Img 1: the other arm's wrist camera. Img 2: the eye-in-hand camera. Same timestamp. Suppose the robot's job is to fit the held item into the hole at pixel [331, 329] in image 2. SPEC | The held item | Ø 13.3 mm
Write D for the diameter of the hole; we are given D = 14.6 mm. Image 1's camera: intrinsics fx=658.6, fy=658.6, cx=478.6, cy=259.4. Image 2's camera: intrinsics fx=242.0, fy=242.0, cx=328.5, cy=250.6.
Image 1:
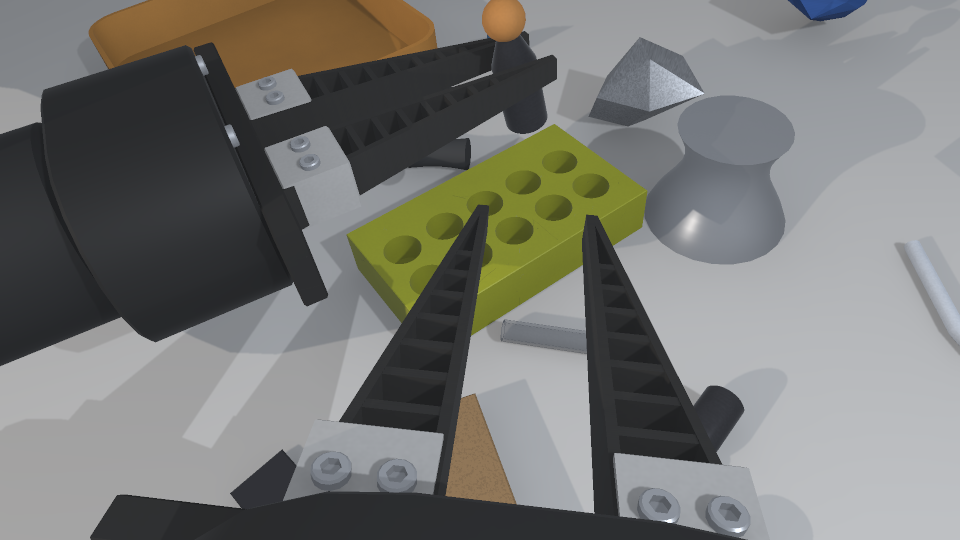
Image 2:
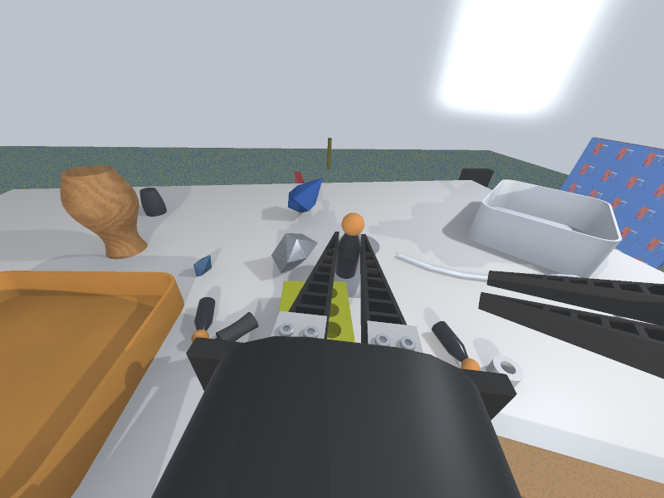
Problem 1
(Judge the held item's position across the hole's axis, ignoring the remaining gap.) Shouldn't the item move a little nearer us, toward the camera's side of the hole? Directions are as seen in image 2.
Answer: Yes
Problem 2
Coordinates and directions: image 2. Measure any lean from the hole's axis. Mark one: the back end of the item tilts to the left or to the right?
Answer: right
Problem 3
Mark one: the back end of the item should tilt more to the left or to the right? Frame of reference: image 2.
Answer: left
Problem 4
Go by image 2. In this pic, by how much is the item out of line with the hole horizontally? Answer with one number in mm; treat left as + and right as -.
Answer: -5.3 mm
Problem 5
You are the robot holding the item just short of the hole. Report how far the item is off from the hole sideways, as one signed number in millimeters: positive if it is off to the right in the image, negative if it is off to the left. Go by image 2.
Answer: +5.3 mm
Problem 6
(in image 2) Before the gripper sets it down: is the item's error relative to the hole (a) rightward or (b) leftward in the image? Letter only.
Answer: a
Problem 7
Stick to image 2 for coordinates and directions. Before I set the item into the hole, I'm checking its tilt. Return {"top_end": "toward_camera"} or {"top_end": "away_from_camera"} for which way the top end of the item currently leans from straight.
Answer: {"top_end": "toward_camera"}
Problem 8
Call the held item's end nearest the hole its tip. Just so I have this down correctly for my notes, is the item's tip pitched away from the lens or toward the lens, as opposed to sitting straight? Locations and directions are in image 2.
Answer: Away
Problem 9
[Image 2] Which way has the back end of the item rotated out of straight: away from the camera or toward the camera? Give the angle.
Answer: Toward the camera, 10°
